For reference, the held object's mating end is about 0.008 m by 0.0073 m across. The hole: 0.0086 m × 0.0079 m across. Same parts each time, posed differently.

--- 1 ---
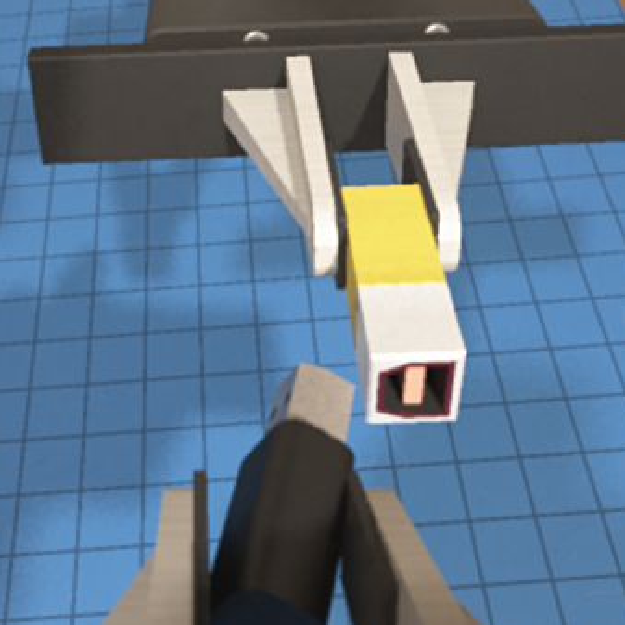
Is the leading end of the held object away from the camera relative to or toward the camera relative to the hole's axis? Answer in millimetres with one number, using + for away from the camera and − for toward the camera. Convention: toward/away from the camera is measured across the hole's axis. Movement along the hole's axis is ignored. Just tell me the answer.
-4.3
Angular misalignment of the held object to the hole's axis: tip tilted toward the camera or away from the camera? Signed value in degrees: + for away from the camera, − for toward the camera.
5.4
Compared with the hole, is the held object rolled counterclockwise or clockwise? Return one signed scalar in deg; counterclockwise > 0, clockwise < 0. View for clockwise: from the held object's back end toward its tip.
-31.3
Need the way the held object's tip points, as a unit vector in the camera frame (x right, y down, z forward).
[0.21, -0.54, 0.81]
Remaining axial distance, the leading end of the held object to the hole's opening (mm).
1.1 mm

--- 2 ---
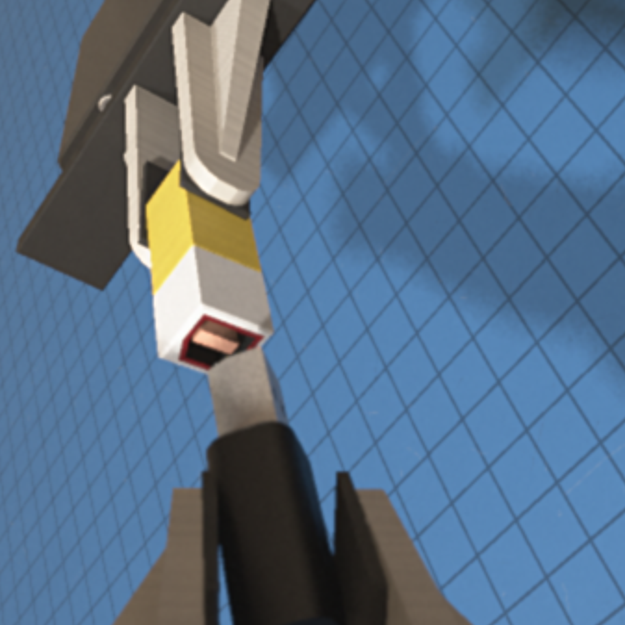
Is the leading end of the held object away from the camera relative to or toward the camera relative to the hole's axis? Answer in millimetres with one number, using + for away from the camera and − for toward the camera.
-13.1
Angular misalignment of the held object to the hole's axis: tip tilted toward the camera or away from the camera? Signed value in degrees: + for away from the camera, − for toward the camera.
-4.6
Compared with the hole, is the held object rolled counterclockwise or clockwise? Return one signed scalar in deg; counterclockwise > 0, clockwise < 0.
-38.3
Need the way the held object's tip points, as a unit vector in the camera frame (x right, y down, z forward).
[-0.15, -0.67, 0.73]
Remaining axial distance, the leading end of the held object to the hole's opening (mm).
17.6 mm

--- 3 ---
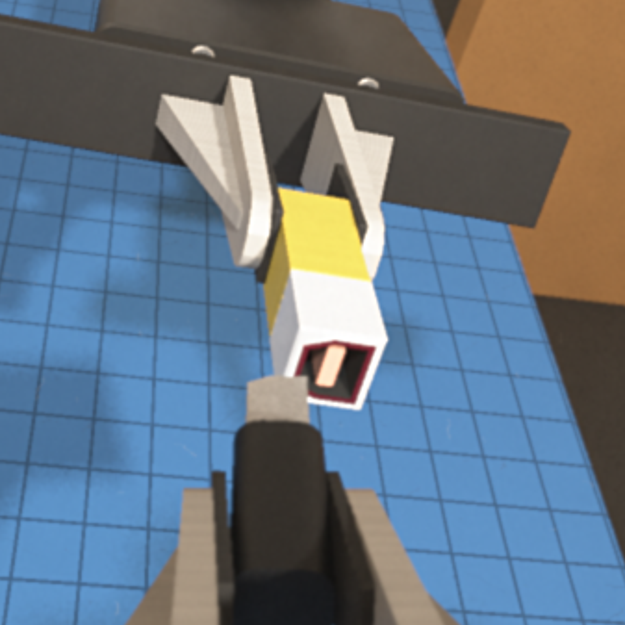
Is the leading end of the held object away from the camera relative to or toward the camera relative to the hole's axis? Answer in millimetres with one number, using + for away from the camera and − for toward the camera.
-1.9
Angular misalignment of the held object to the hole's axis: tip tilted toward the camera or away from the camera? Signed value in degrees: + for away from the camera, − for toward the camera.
6.0
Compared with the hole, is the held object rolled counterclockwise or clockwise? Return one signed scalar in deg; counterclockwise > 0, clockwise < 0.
11.0
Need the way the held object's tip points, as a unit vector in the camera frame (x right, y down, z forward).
[0.02, -0.43, 0.90]
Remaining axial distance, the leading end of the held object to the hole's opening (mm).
6.2 mm

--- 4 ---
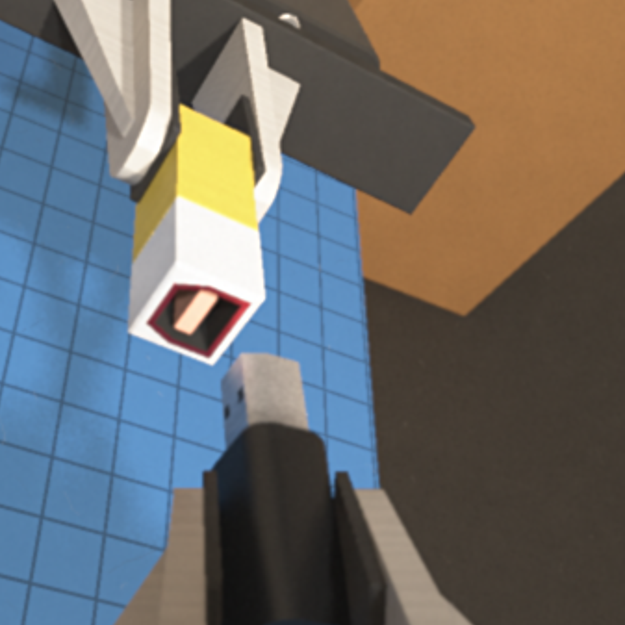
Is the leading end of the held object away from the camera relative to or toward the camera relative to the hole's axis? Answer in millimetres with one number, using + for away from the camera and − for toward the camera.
8.9
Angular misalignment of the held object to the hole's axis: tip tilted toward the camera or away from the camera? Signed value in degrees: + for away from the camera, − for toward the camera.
-6.3
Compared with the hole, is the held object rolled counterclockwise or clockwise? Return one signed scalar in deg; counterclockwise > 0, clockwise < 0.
3.0
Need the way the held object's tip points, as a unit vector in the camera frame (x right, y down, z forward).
[-0.07, -0.67, 0.74]
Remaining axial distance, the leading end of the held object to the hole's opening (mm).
0.7 mm

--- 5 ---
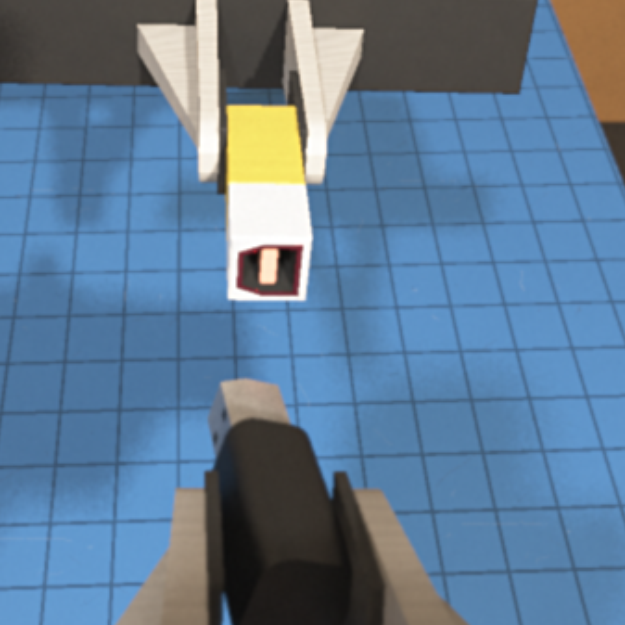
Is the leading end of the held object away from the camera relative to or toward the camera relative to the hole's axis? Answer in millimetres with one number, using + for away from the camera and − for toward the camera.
-1.8
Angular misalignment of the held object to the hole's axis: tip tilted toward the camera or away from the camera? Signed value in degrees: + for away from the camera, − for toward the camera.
13.1
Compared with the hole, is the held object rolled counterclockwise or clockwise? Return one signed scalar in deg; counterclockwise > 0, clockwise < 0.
-17.5
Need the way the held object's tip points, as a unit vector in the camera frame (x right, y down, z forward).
[-0.15, -0.40, 0.90]
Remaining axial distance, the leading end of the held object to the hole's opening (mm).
27.3 mm

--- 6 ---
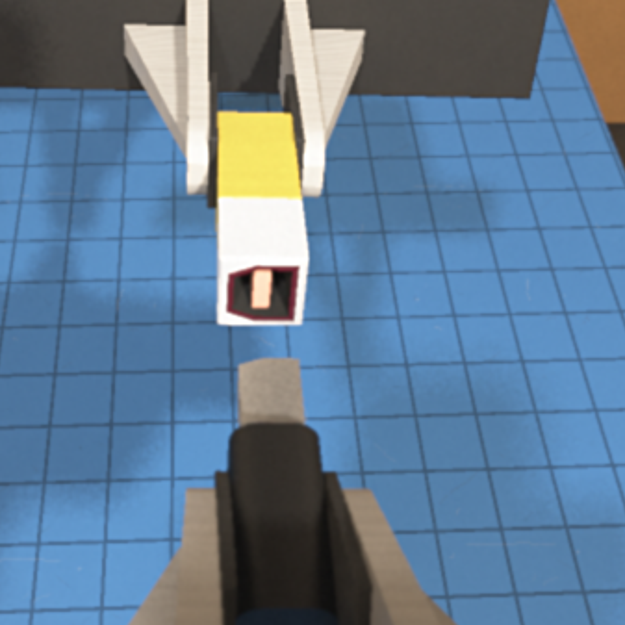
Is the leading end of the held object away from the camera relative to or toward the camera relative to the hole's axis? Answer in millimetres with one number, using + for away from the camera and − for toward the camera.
0.0
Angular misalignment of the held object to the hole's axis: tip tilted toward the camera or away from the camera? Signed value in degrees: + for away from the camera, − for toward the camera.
0.0
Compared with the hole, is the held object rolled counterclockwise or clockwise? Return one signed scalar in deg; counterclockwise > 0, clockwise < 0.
0.0
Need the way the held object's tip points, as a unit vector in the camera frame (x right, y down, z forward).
[-0.02, -0.61, 0.79]
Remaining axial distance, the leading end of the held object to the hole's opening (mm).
15.6 mm

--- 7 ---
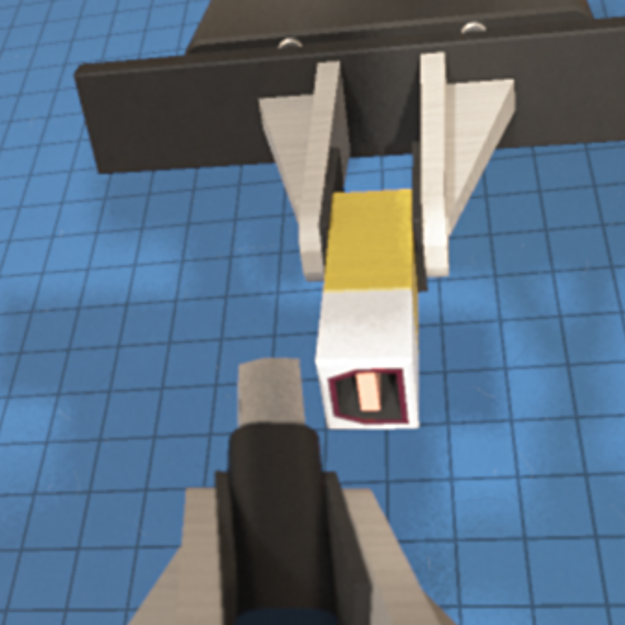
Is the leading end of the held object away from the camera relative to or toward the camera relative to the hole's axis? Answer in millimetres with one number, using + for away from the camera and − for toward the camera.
-3.2
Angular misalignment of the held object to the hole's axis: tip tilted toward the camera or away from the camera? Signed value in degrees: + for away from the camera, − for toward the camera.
-0.4
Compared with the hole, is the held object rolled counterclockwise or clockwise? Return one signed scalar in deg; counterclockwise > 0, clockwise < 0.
-12.0
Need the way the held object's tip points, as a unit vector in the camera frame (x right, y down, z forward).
[-0.02, -0.61, 0.79]
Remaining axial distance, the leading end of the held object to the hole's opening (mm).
2.0 mm

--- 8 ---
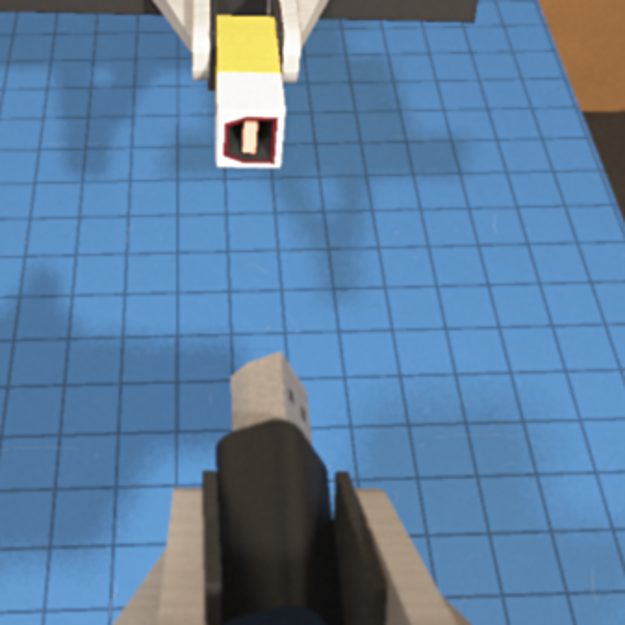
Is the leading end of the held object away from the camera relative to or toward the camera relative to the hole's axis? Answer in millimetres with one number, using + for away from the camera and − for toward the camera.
-9.1
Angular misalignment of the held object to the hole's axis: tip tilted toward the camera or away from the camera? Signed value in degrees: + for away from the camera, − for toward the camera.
0.0
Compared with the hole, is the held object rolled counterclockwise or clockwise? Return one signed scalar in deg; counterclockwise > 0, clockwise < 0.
28.1
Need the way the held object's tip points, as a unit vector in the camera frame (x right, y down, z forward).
[-0.02, -0.61, 0.79]
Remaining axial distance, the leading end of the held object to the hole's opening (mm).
66.1 mm
